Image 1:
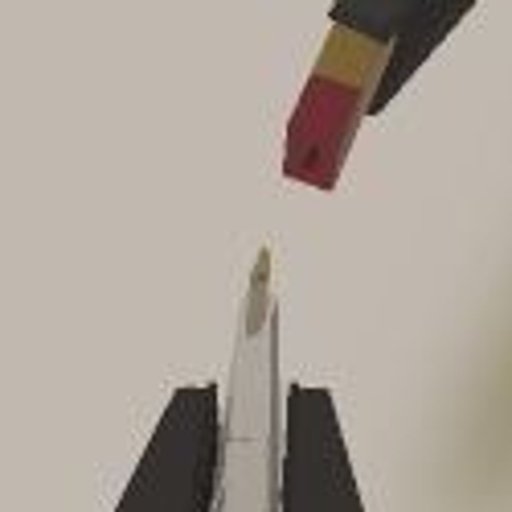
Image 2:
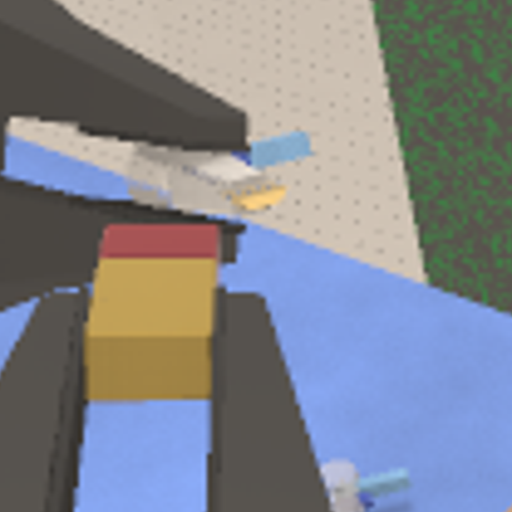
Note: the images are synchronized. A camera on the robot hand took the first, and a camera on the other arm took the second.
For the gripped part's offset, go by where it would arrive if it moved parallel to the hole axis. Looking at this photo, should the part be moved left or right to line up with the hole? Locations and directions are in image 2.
It should be moved left.
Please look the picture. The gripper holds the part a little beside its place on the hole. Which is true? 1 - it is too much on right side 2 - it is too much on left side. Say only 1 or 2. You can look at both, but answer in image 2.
1
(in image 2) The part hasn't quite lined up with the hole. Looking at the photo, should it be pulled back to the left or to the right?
It should be pulled back to the left.
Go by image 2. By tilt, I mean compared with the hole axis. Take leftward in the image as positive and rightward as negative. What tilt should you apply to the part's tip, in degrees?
12°
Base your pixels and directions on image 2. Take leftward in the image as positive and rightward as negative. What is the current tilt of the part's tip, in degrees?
-12°
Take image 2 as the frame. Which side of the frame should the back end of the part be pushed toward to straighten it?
Right
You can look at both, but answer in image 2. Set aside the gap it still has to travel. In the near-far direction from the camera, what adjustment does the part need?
Move it farther from the camera.
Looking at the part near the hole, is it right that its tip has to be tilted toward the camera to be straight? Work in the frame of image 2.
No
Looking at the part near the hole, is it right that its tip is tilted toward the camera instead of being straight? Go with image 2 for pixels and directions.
Yes
